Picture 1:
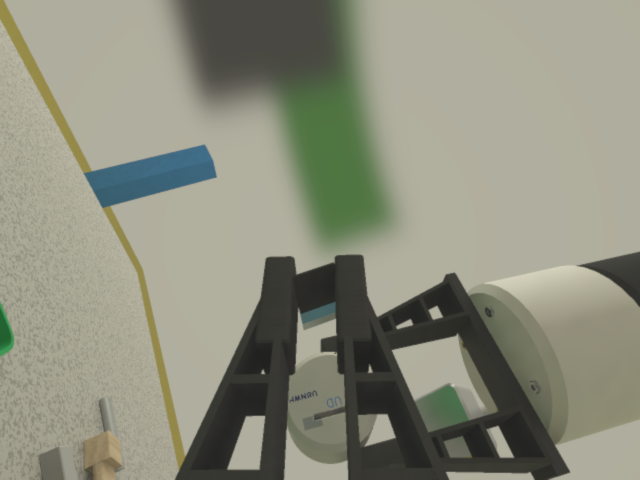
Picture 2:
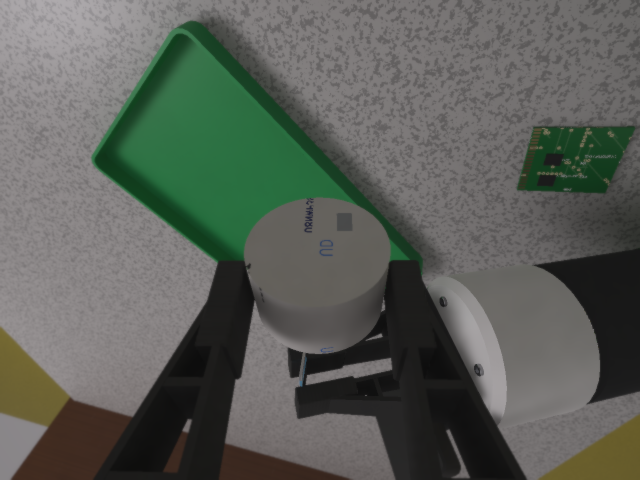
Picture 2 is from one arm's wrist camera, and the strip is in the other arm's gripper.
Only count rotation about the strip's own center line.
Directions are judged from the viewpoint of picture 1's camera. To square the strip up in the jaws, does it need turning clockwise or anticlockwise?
Clockwise
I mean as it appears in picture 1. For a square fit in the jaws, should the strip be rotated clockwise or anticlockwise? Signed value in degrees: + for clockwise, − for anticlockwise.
20
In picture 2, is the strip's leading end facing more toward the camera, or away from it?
Toward
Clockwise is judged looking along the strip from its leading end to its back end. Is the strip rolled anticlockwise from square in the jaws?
No
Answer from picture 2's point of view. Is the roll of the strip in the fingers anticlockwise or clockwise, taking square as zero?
Clockwise
